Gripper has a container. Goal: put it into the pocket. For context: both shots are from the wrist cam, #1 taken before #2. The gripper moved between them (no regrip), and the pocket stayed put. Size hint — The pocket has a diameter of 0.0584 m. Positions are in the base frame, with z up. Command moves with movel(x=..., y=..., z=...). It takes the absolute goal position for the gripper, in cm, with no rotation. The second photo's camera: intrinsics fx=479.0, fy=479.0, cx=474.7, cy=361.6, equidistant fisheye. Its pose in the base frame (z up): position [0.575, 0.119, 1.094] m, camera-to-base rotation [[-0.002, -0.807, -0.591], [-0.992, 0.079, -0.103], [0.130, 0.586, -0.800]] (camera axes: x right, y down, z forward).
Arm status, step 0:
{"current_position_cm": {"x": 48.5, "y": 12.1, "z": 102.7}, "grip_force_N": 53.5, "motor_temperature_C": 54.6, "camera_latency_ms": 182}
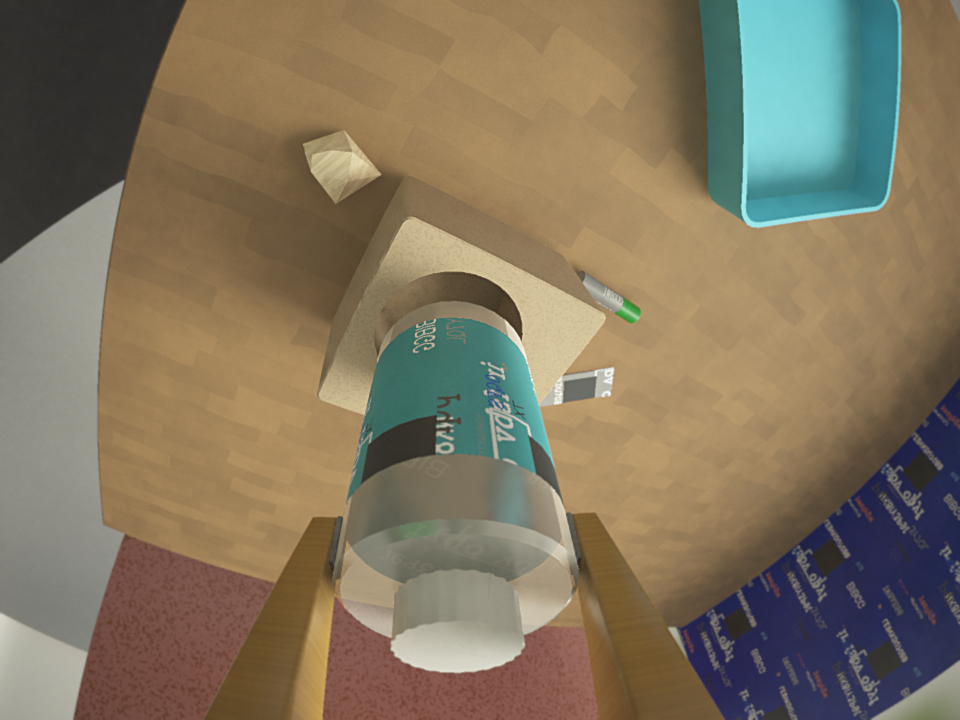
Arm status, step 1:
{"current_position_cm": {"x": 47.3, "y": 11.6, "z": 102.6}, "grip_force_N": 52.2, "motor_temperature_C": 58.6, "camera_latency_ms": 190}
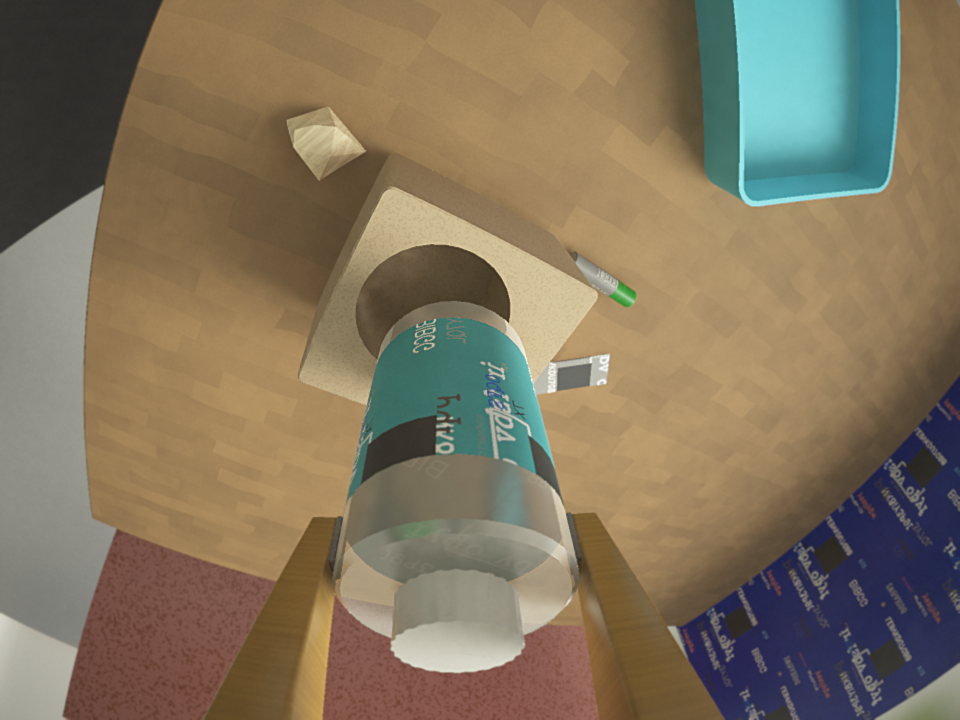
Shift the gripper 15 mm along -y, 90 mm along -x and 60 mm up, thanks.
movel(x=38.3, y=10.1, z=108.6)
